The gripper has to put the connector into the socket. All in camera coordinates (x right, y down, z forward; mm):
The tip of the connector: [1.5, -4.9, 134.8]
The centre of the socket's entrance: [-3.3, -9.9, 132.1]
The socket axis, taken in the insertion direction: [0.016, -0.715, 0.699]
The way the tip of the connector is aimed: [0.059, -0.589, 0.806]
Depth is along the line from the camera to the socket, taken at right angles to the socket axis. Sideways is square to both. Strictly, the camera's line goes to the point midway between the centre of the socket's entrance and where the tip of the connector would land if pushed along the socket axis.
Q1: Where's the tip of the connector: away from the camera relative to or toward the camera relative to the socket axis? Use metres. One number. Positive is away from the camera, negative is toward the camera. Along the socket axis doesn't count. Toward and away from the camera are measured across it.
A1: 0.0053
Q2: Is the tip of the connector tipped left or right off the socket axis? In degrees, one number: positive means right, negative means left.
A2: 3
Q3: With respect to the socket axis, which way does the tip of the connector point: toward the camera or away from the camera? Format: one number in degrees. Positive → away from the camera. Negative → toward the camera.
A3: 9
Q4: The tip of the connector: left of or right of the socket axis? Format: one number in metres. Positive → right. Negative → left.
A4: 0.0049
